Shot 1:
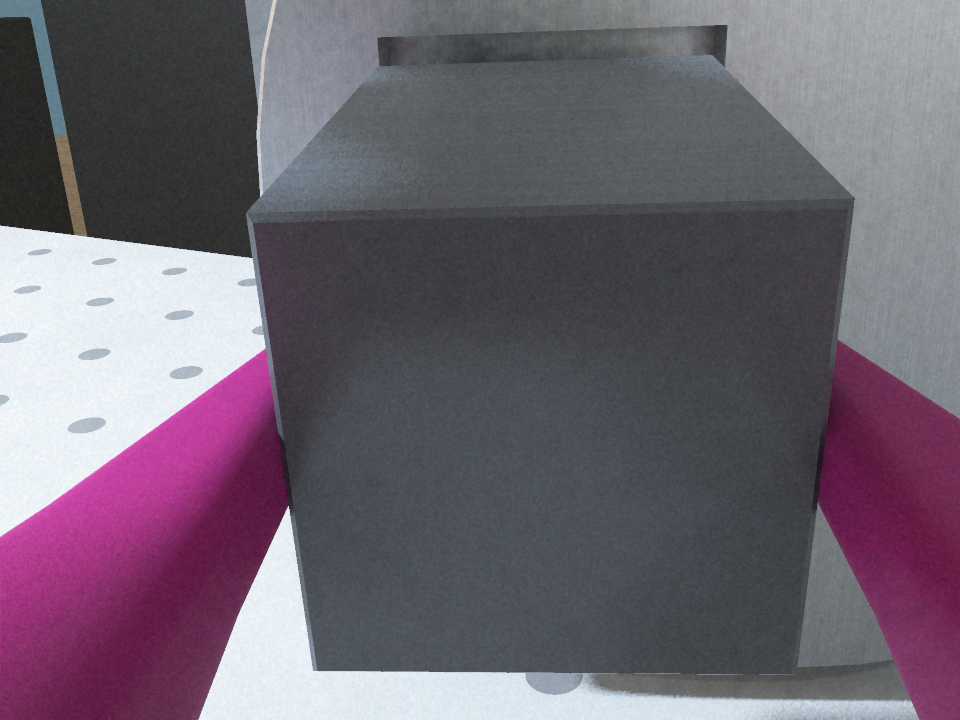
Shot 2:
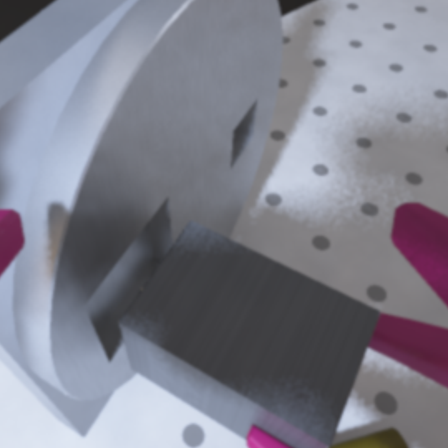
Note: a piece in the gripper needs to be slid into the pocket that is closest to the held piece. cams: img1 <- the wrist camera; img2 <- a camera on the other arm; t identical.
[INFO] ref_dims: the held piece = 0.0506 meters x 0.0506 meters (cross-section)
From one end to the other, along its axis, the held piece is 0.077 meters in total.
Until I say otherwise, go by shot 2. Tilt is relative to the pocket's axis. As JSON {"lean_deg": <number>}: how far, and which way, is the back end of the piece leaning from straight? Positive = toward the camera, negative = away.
{"lean_deg": -2.3}
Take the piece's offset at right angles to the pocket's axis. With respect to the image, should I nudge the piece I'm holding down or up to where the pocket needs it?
up
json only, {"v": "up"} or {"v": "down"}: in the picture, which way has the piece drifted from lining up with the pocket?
{"v": "down"}
